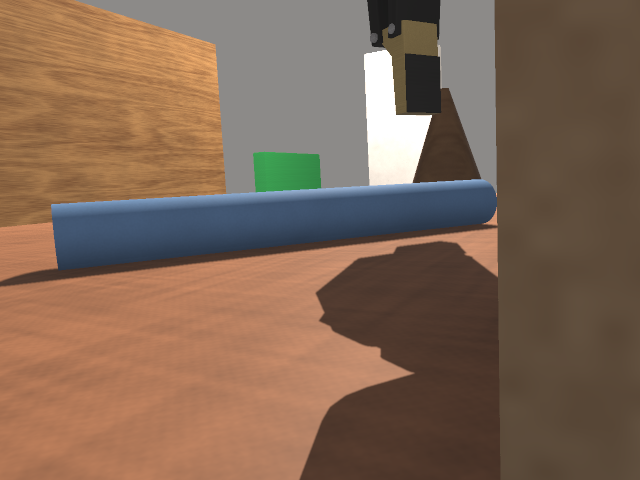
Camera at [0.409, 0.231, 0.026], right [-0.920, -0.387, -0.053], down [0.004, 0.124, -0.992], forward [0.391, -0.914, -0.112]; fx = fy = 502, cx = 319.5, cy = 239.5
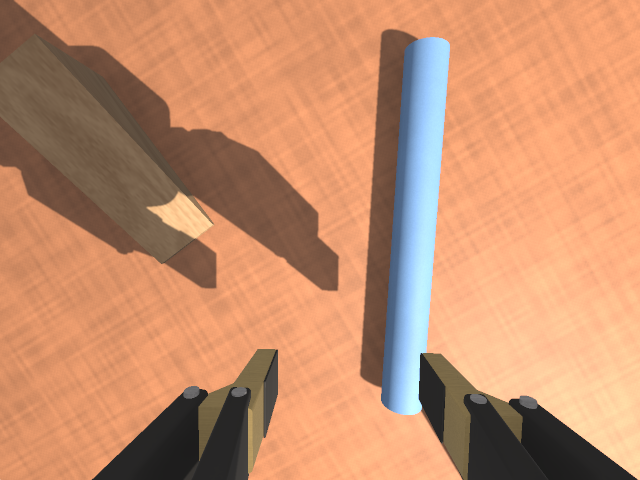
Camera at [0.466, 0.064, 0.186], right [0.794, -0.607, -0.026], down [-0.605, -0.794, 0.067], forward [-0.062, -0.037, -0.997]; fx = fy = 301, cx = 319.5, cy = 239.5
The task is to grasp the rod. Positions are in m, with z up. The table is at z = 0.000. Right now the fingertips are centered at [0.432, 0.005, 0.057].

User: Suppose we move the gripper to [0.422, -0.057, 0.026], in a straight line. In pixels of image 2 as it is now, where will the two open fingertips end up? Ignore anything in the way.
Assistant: [341, 440] and [454, 444]

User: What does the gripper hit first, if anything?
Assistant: Nothing

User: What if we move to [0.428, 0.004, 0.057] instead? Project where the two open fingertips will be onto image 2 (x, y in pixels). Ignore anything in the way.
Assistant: [271, 377] and [412, 381]

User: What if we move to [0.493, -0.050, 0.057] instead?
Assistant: [465, 386] and [610, 391]
